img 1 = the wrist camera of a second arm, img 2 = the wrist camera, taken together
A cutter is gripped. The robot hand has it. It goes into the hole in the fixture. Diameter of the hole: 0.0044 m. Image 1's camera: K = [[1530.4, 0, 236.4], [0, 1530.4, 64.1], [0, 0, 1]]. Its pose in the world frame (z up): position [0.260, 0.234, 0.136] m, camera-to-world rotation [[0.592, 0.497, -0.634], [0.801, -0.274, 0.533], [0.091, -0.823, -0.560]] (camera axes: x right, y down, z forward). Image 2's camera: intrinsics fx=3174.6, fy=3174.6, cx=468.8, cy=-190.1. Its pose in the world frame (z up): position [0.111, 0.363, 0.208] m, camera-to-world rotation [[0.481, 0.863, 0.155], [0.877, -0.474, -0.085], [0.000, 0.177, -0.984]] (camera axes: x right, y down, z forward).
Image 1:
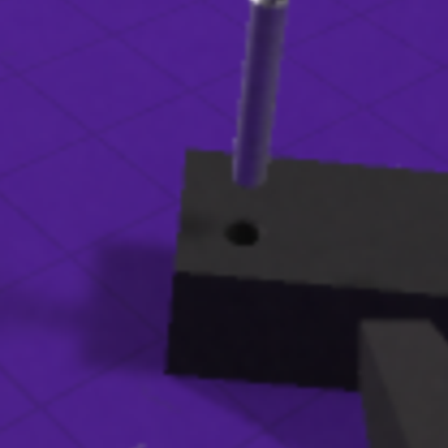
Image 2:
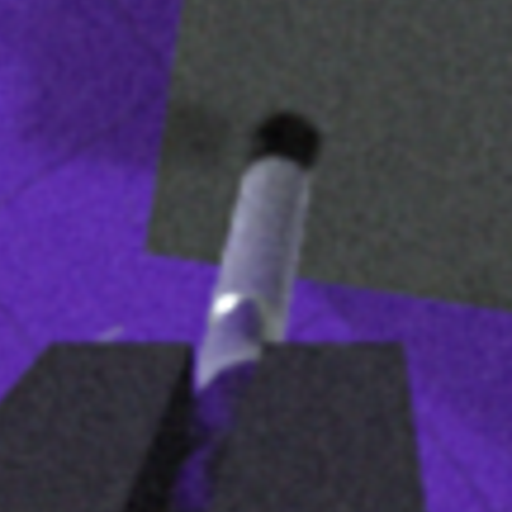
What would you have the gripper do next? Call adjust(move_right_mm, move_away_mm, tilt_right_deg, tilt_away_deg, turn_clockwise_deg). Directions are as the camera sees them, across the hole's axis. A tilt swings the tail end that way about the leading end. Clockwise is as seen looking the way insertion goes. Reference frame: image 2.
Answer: adjust(0.1, -0.1, 0, 0, 0)
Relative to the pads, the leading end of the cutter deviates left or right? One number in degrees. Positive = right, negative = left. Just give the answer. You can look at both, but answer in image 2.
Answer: 0
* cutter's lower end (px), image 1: (248,179)
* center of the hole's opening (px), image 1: (242,231)
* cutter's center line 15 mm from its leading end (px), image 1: (261,74)
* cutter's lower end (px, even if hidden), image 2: (276,188)
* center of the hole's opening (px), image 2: (285,149)
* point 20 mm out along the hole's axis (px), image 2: (264,250)
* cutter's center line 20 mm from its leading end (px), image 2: (252,297)
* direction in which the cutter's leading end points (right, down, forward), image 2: [0.00, -0.18, 0.98]
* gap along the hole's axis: 0.008 m
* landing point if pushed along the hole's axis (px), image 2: (283,150)
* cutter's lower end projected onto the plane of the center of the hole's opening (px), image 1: (242,231)
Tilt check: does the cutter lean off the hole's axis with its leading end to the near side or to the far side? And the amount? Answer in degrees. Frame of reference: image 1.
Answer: 0°
